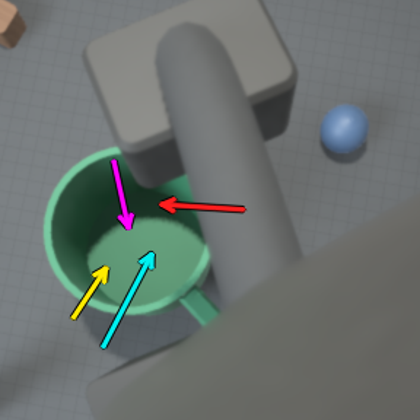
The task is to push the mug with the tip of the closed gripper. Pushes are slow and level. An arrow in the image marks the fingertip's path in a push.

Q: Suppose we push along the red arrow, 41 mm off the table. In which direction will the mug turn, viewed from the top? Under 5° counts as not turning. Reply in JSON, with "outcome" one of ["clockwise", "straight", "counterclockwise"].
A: {"outcome": "counterclockwise"}
